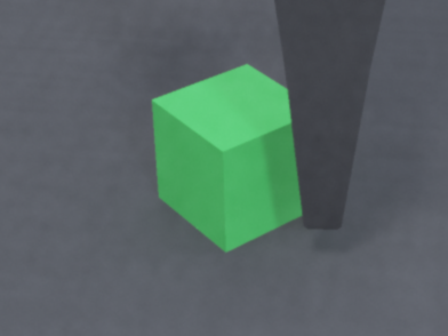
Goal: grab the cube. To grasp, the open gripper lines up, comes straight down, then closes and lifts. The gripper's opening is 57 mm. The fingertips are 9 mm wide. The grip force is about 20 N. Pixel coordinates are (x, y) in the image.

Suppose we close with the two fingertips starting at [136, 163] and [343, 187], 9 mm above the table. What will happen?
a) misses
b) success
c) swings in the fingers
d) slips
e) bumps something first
b
